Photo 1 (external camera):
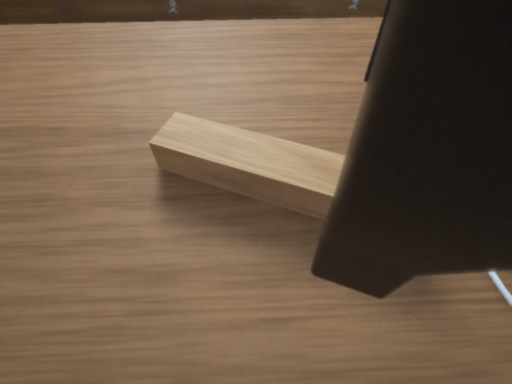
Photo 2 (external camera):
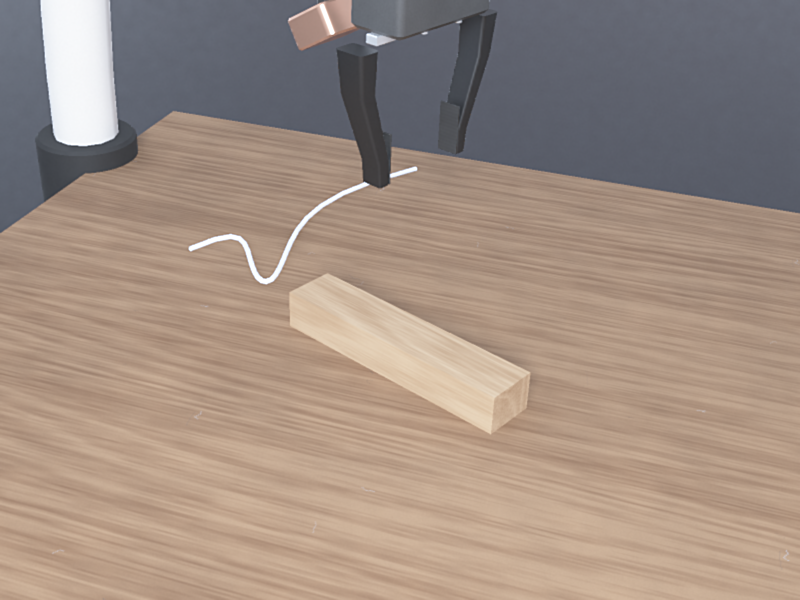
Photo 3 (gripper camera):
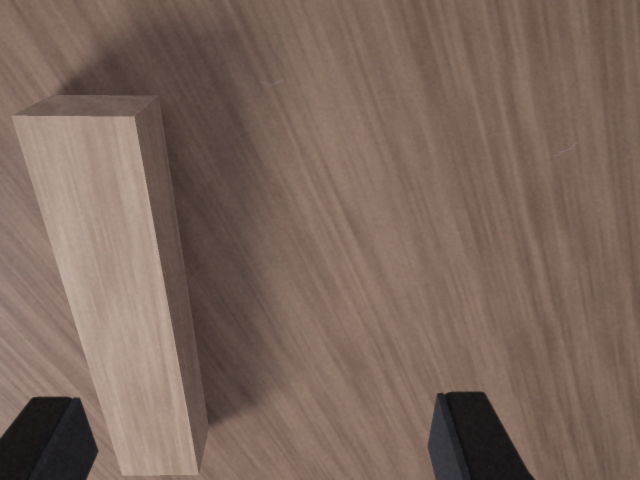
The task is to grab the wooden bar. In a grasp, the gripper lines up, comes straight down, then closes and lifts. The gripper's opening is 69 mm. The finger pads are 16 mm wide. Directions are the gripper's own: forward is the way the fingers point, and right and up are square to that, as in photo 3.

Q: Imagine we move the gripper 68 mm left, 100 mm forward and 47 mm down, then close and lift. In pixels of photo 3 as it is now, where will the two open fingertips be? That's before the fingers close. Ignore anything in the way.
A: (48, 305) and (210, 303)

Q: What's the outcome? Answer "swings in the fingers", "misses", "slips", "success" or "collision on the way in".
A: success
